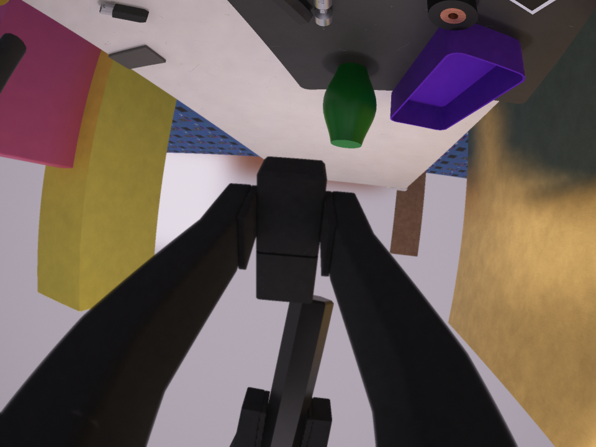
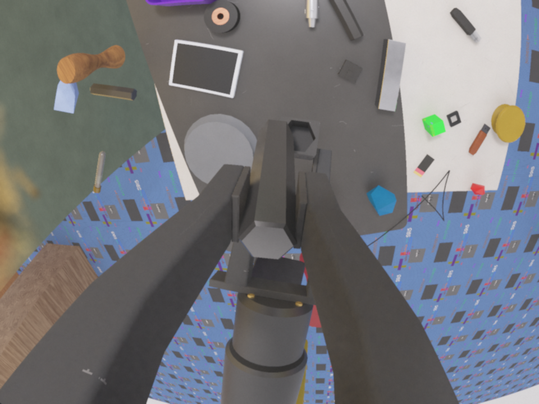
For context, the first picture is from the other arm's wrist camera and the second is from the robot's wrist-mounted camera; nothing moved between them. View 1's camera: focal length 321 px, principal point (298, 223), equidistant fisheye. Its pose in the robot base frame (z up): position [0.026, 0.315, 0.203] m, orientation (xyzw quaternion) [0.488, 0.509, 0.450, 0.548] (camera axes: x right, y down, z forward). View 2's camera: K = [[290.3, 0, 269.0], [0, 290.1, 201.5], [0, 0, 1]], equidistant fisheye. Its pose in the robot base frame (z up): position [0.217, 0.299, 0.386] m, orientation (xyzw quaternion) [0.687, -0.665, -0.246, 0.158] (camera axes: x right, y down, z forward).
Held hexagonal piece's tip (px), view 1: (313, 297)
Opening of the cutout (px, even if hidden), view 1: (285, 286)
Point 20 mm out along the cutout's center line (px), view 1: (283, 319)
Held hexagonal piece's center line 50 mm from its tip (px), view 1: (290, 399)
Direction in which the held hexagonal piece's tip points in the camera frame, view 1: [0.20, -0.98, 0.08]
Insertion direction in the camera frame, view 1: [0.07, -0.88, -0.47]
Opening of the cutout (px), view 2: (298, 135)
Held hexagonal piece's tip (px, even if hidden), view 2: (276, 133)
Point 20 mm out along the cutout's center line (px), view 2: (297, 130)
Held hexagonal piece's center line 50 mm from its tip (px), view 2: (272, 184)
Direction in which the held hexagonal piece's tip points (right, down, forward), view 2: [0.05, -0.62, 0.78]
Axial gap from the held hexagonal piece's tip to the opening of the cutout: 4 mm
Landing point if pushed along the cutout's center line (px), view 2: (276, 134)
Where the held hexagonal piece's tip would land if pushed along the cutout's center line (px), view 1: (314, 289)
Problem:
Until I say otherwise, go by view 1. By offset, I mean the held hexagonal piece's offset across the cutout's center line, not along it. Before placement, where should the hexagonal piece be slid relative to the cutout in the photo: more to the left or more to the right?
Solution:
It should be slid more to the left.
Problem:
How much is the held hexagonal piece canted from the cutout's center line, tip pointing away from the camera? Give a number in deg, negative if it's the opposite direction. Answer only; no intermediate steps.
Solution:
32
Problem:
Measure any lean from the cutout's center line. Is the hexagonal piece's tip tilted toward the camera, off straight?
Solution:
No.
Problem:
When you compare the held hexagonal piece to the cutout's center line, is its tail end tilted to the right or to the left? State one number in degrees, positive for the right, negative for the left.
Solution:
-6
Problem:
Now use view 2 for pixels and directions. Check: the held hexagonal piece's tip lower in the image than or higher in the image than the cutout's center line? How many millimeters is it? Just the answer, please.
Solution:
Higher, 1 mm
